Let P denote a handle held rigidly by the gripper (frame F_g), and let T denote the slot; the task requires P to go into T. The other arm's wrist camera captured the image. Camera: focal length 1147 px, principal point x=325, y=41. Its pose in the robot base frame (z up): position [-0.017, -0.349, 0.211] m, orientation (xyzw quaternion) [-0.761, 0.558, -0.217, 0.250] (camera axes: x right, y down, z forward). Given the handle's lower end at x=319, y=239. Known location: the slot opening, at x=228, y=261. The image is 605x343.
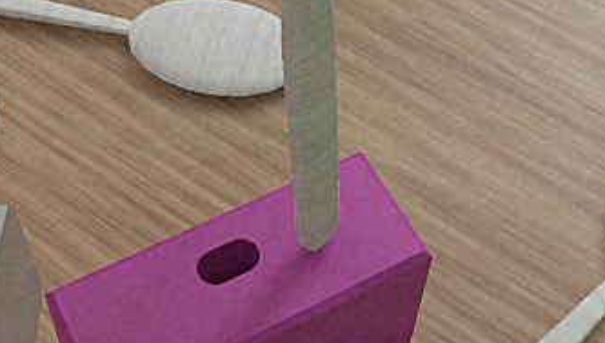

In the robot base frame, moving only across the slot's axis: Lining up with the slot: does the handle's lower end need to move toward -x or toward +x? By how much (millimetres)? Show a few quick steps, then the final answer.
Move to the right ≈ -14.8 mm, along [0.28, -0.96, 0.00]
Move away from the viewer ≈ -4.3 mm, along [0.96, 0.28, 0.00]
x: -14.8 × 0.28 + -4.3 × 0.96 = -8.3 mm
So: -x, 8.3 mm
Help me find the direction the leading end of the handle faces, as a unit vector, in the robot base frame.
[0.01, -0.07, -1.00]
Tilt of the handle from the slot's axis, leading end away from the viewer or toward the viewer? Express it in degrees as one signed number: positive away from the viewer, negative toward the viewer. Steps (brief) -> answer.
If it were straight, the handle would be seen about 29° from end-on
It's seen about 29° from end-on
Its tail end leans 29 - 29 = 0°
So: 0
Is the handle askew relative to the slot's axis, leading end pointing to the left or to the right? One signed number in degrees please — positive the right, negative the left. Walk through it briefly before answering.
Leading end at x=319, y=239
50 mm back along its center line: x=309, y=52
If it were straight, that would be at x=336, y=55
The difference has a component of 27.2 px to the left
At about 7.57 px/mm, that's 27.2 / 7.57 = 3.6 mm
Its tail end leans asin(3.6 / 50) = 4° that way, so its leading end points to the right
So: 4
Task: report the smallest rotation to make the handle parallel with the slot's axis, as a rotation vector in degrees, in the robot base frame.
[4, 1, 0]
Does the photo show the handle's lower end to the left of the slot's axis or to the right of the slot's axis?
Right
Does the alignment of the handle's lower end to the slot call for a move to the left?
Yes
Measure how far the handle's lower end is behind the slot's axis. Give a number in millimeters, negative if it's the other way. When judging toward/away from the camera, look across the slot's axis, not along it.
4.3
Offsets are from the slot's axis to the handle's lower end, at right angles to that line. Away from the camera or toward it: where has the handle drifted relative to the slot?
Away from it
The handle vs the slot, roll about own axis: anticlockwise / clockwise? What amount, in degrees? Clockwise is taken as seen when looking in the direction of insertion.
Anticlockwise, 14 degrees
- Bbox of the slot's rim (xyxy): [196, 238, 259, 284]
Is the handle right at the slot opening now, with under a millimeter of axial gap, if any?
Yes
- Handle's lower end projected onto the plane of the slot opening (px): x=319, y=240
